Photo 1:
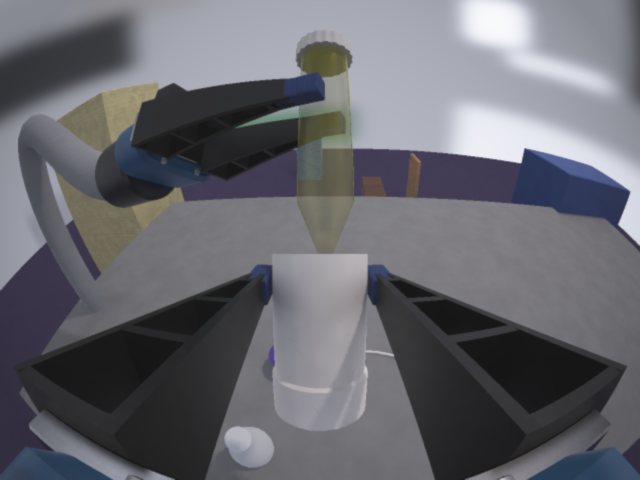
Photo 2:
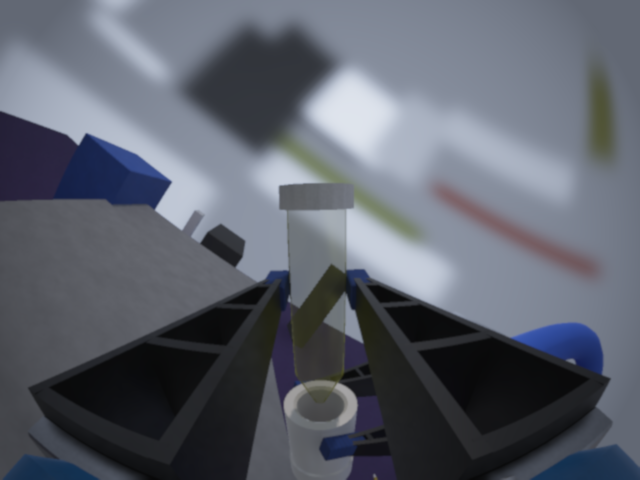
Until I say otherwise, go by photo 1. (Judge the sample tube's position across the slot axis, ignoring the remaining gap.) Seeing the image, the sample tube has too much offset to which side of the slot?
The right

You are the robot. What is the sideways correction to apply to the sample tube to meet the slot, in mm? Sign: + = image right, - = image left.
-2.7 mm

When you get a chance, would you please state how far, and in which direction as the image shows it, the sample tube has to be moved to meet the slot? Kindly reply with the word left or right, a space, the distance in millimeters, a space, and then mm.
left 2.7 mm
